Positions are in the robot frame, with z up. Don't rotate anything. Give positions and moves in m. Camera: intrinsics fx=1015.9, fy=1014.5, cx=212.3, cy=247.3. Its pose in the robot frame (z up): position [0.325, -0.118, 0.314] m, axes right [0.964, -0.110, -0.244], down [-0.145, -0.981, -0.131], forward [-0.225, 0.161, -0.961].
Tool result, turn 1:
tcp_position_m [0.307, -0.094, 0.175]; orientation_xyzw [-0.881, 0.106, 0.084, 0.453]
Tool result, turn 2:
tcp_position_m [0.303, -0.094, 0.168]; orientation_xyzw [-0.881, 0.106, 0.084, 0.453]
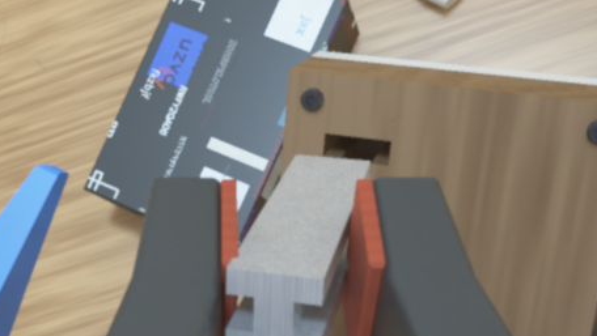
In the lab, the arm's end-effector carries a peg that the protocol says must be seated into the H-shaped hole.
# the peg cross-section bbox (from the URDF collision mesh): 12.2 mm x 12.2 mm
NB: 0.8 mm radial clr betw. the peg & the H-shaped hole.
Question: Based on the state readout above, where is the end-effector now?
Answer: [0.303, -0.094, 0.168]
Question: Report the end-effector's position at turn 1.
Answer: [0.307, -0.094, 0.175]
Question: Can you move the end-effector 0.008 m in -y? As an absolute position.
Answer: [0.303, -0.102, 0.168]
